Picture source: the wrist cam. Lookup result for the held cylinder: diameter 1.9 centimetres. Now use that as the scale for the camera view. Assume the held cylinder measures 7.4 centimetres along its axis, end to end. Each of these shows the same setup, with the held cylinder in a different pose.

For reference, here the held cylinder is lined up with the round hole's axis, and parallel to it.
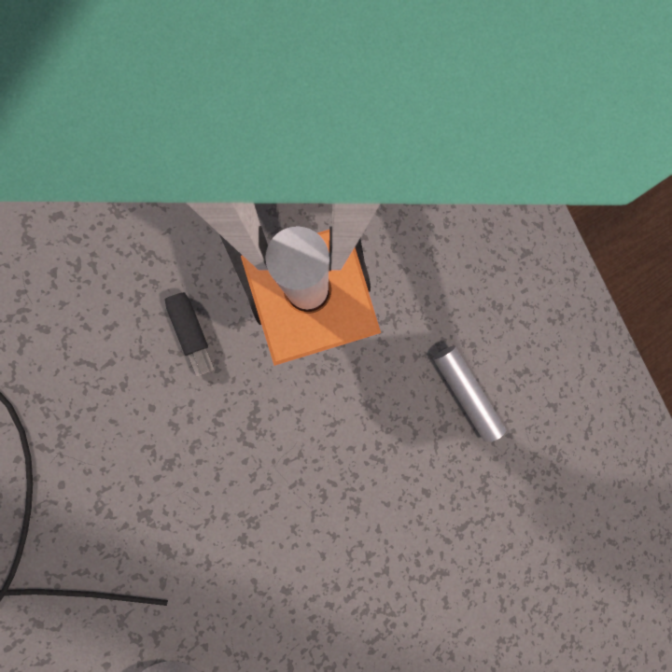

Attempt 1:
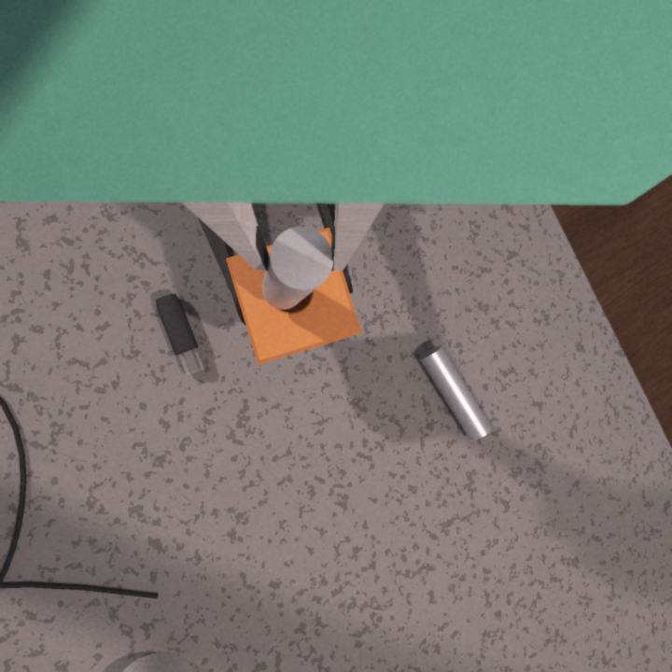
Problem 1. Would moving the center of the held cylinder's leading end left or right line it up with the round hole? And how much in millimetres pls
Right, 2.6 mm
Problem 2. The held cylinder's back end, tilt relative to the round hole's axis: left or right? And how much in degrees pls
Right, 9.8°
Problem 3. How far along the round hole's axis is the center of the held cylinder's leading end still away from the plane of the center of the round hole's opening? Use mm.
Can't tell exactly from nearly end-on: roughly 6 to 29 mm. A look from the side would settle it.

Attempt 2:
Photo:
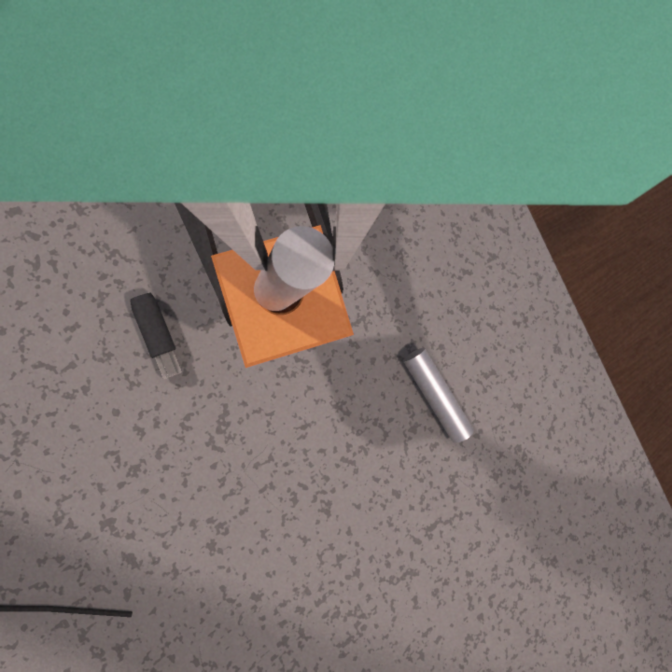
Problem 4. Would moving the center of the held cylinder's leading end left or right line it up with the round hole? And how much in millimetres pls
Right, 2.2 mm
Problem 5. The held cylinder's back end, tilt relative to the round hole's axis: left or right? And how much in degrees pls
Right, 8.8°
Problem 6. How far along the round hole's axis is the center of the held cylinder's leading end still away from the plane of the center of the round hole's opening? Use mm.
Can't tell exactly from nearly end-on: roughly 0 to 19 mm. A look from the side would settle it.

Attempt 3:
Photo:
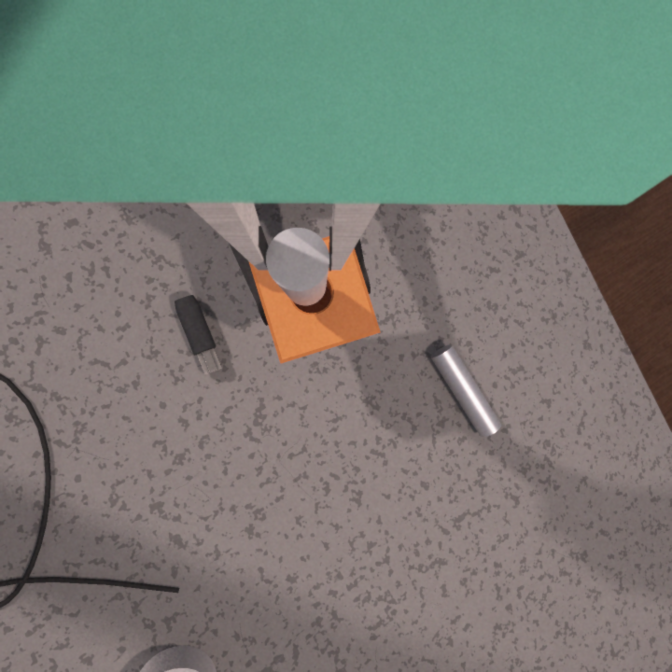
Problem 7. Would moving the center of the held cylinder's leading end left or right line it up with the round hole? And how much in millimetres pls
Right, 2.2 mm
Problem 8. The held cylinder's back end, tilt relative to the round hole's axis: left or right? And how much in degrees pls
Right, 0.7°
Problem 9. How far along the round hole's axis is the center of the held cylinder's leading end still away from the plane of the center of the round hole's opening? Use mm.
Can't tell exactly from nearly end-on: roughly 11 to 36 mm. A look from the side would settle it.

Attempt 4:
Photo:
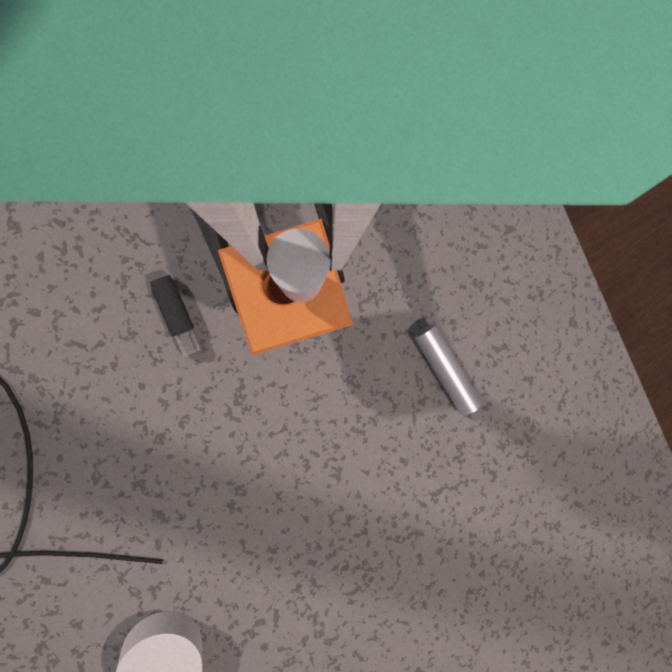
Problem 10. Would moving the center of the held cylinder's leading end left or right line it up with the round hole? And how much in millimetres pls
Left, 9.8 mm
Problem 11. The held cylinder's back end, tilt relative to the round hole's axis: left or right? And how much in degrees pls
Right, 2.4°
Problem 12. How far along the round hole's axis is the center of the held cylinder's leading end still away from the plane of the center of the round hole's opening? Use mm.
Can't tell exactly from nearly end-on: roughly 7 to 30 mm. A look from the side would settle it.

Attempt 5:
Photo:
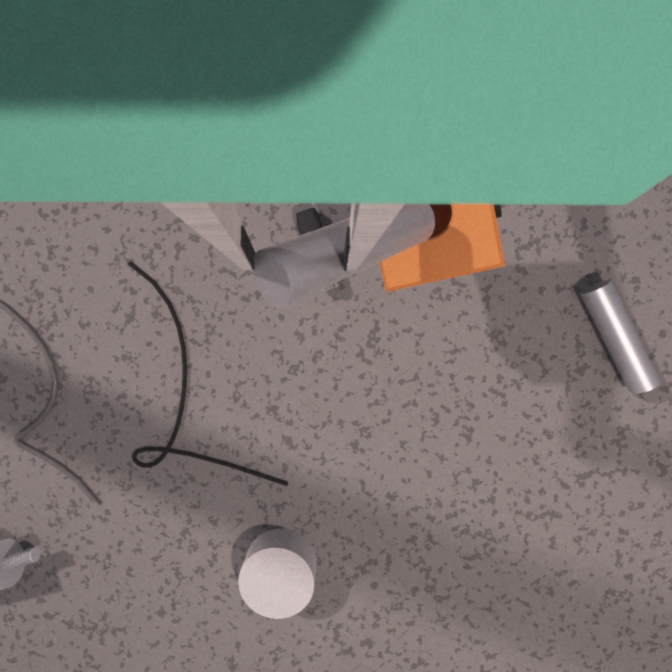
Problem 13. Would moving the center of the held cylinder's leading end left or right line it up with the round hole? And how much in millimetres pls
Right, 2.9 mm
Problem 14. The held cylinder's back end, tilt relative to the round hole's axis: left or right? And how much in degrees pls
Left, 29.1°
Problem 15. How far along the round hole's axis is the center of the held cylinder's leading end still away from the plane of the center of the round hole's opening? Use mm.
Can't tell exactly from nearly end-on: roughly 9 to 32 mm. A look from the side would settle it.
